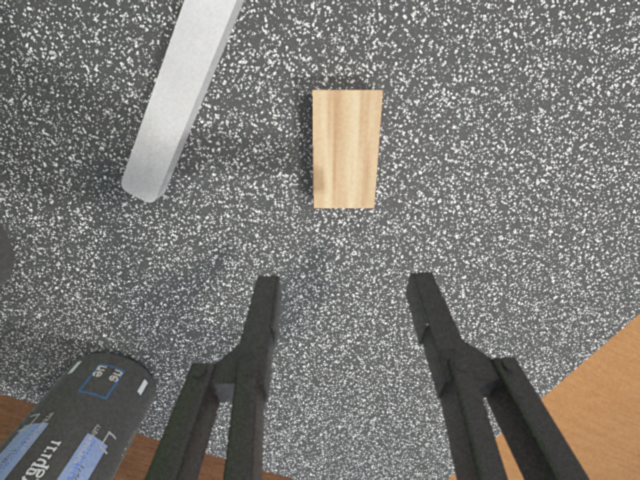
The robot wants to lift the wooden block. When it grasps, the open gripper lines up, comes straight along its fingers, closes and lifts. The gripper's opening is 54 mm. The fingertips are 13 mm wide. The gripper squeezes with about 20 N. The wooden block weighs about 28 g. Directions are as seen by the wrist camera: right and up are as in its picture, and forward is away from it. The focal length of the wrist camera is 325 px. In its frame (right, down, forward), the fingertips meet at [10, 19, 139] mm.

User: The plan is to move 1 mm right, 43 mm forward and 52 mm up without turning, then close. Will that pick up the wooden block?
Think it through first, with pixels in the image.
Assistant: Open fingertips: [292, 182] and [388, 180]
Their height above the table: 30 mm
Way in: clear.
Between the pads: nothing. They close 9 mm short of it.
Answer: No.

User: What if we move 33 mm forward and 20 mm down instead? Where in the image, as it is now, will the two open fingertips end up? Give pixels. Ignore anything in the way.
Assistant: [288, 314] and [390, 312]

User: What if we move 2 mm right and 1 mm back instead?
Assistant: [285, 285] and [412, 283]
